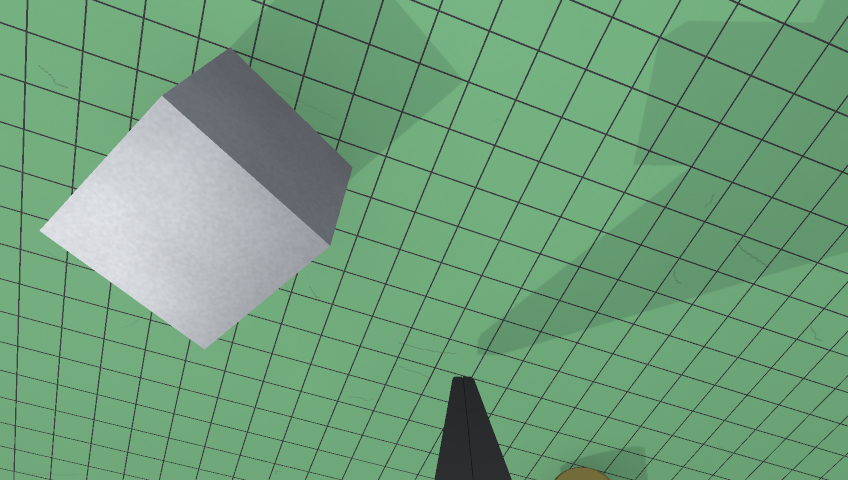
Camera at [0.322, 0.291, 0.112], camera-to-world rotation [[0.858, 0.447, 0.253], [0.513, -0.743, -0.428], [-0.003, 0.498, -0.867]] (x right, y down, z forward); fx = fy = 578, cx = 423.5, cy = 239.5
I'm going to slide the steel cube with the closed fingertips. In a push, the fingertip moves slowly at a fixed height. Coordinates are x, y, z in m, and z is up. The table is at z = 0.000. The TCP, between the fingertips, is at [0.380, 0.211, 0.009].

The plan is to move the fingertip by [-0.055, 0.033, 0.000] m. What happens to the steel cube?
It slides, and turns counterclockwise by about 30° (seen from above).

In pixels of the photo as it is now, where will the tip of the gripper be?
[313, 165]

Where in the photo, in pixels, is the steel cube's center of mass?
[217, 194]

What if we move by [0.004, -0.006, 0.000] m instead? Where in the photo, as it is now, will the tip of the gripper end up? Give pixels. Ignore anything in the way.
[460, 405]
